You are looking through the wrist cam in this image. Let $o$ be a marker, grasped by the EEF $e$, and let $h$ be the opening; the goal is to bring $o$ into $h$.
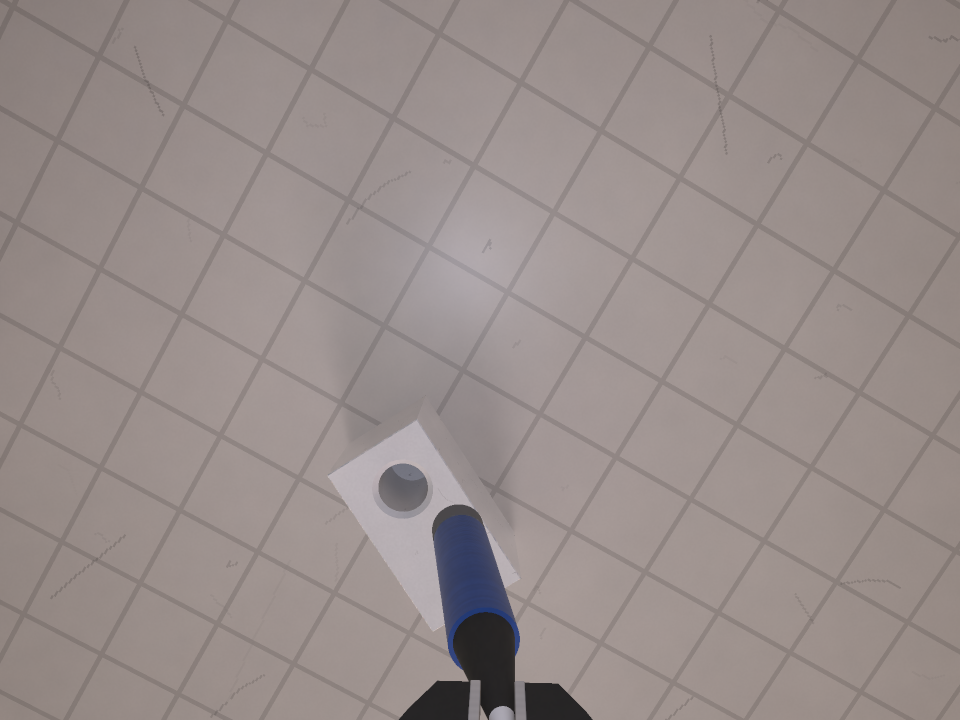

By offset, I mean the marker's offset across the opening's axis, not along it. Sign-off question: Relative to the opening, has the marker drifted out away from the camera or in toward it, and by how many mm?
Out away from the camera, 2.1 mm
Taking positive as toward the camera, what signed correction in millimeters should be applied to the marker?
+2.1 mm
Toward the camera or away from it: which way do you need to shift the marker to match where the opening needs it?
Toward
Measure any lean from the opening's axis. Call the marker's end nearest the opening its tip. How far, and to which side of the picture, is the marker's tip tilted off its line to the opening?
6° to the left
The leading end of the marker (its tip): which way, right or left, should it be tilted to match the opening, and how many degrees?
Right, 6°
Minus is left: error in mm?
17.6 mm
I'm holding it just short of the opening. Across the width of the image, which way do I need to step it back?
To the left.
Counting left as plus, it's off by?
-17.6 mm
